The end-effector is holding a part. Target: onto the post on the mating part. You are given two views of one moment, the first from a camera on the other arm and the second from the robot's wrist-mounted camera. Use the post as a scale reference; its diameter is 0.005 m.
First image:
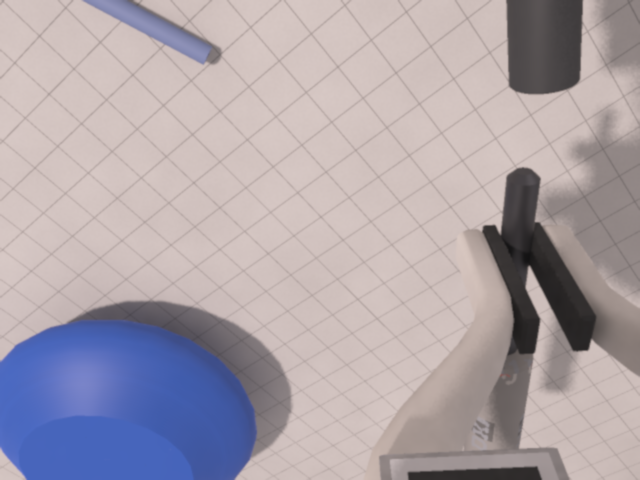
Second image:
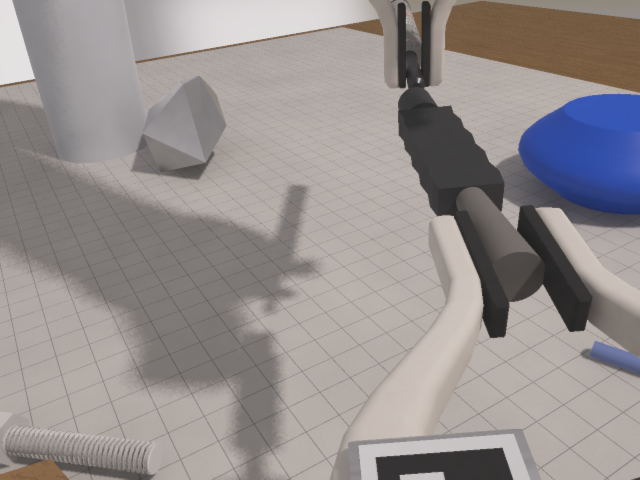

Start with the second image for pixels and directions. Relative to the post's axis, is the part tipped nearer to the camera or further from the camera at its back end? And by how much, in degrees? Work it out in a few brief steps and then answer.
If it were straight, the part would be seen about 18° from end-on
It's seen about 21° from end-on
Its back end leans 21 - 18 = 3° further from the camera, so its leading end points nearer to the camera
Answer: Further, 3°

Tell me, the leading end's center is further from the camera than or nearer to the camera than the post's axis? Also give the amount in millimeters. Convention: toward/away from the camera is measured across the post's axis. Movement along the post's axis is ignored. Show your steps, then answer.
The second image: leading end at (414, 103), post at (416, 87)
The first image: leading end at (543, 83), post at (524, 171)
Let g be the gap along the axis, d the offset away from the second image's camera, and s the offset to the right in the second image
s ≈ -1.6 mm
In the second image it looks 4.1 mm out along the axis: 0.29 g + 0.96 d + 0.01 s = 4.1
In the first image it looks 12.3 mm out along the axis: 0.9 g + 0.37 d - 0.22 s = 12.3
Solving: g = 13.1 mm, d = 0.3 mm
Answer: Further, 0.3 mm
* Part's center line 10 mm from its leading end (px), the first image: (543, 9)
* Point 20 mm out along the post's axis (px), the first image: (540, 34)
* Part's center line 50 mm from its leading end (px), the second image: (459, 181)
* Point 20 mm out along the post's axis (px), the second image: (421, 108)
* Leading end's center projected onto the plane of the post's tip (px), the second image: (411, 89)
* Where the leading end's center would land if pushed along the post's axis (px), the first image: (532, 168)
